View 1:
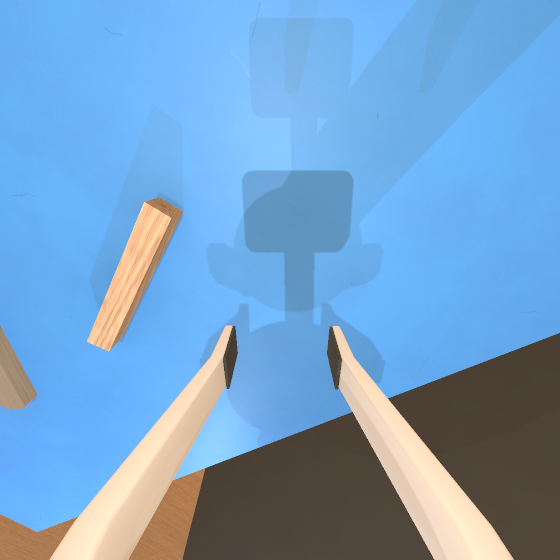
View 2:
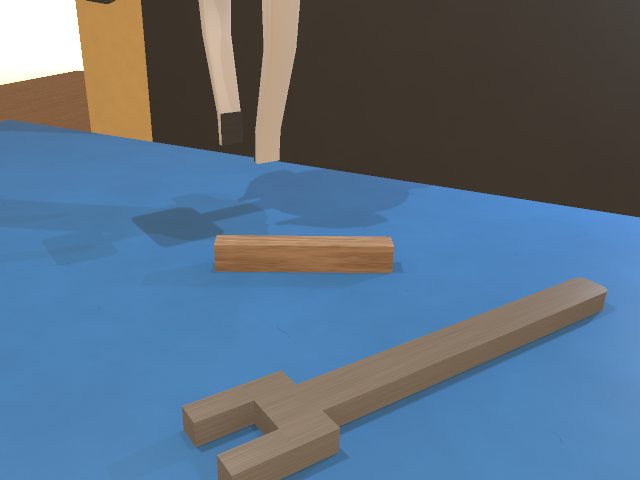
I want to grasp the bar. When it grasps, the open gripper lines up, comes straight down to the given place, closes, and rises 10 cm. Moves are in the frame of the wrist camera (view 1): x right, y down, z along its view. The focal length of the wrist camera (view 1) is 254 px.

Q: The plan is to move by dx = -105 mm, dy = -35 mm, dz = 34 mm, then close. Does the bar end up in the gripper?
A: Yes.

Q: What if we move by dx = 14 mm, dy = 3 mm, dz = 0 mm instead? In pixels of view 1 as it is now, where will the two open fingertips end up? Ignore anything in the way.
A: (261, 345) and (352, 346)

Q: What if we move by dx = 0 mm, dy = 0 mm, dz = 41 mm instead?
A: (246, 326) and (317, 326)
